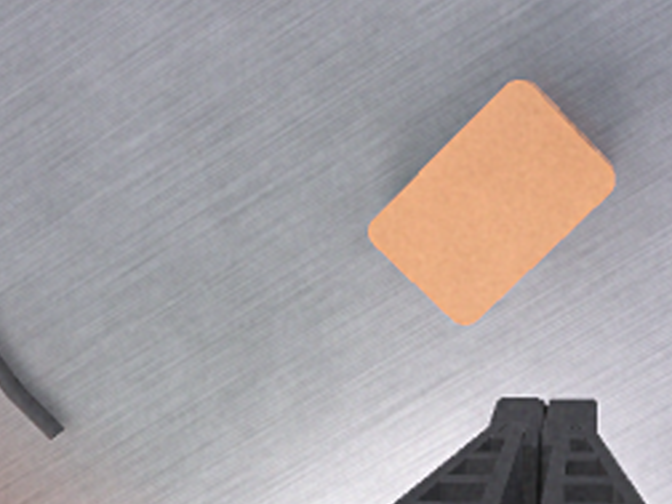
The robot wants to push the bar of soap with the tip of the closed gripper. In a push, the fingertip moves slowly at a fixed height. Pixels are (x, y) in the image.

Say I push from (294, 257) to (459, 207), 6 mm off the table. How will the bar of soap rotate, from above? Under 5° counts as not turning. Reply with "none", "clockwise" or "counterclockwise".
none

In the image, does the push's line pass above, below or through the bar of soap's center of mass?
Through it

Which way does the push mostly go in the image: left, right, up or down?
right
